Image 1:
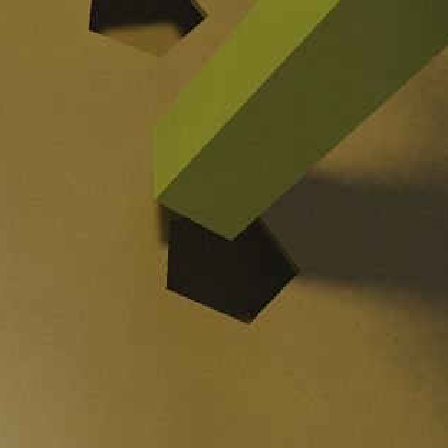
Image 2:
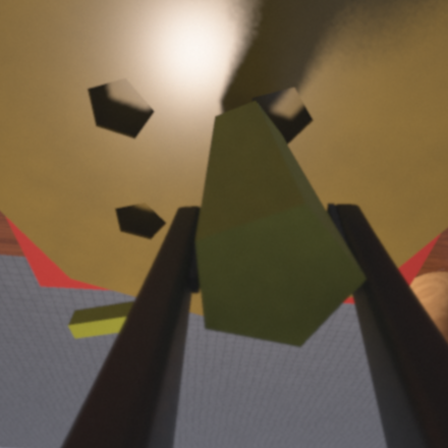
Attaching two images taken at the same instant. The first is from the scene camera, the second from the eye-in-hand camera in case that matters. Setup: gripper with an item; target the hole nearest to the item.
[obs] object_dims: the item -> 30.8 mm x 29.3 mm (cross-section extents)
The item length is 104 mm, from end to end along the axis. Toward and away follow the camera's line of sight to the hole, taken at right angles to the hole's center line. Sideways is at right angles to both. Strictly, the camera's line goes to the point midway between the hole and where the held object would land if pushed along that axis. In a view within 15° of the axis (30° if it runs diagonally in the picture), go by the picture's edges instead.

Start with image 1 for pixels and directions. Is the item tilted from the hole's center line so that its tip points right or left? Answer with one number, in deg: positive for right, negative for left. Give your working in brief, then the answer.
Tip at [206, 177]
50 mm back along its center line: [352, 27]
If it were straight, that would be at [279, 18]
The difference has a component of 69.0 px right
At about 5.65 px/mm, that's 69.0 / 5.65 = 12.2 mm
Its rear end leans asin(12.2 / 50) = 14° that way, so its tip points left
So: -14
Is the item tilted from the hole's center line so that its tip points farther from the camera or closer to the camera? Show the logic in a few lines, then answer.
If it were straight, the item would be seen about 38° from end-on
It's seen about 47° from end-on
Its rear end leans 47 - 38 = 9° farther from the camera, so its tip points closer to the camera
So: closer
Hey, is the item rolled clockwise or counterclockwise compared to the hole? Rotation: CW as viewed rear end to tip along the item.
counterclockwise
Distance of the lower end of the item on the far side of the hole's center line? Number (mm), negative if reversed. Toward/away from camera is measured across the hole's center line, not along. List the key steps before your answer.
Image 1: tip at [206, 177], hole at [227, 260]
Image 2: tip at [245, 135], hole at [278, 118]
Let g be the gap along the axis, d the offset away from image 1's camera, and s the offset to the right in image 1
s ≈ -12.3 mm
In image 1 it looks 14.1 mm out along the axis: 0.56 g + 0.82 d + 0.03 s = 14.1
In image 2 it looks 5.3 mm out along the axis: 0.47 g - 0.69 d - 0.55 s = 5.3
Solving: g = 11.4 mm, d = 9.9 mm
So: 9.9
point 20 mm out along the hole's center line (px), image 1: [254, 211]
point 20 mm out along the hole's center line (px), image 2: [281, 140]
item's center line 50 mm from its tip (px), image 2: [253, 175]
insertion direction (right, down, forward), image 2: [0.03, -0.62, 0.78]
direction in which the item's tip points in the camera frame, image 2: [-0.02, -0.38, 0.92]
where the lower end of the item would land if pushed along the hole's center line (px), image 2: [245, 123]
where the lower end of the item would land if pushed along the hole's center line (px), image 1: [193, 205]
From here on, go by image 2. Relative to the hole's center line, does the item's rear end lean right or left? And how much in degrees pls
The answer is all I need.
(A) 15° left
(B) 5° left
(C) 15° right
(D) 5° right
D
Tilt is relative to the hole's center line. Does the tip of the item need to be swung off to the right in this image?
Yes.
